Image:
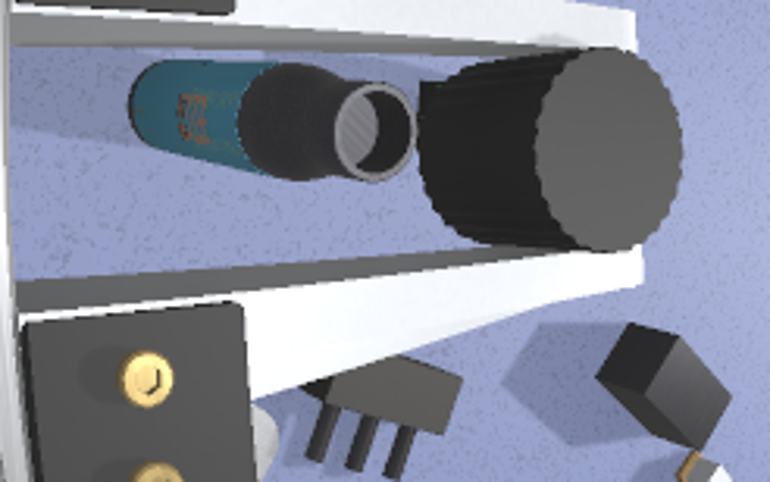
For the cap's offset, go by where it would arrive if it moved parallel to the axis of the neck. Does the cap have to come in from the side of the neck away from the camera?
No

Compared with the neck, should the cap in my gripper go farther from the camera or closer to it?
It should go farther from the camera.

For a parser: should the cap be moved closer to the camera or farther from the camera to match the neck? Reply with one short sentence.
It should be moved farther from the camera.

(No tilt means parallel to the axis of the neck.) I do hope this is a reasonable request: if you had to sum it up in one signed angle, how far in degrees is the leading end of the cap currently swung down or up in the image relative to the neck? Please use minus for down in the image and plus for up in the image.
-6°

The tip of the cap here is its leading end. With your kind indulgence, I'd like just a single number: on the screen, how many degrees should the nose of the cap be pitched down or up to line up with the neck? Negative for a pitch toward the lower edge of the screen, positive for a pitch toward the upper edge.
+6°
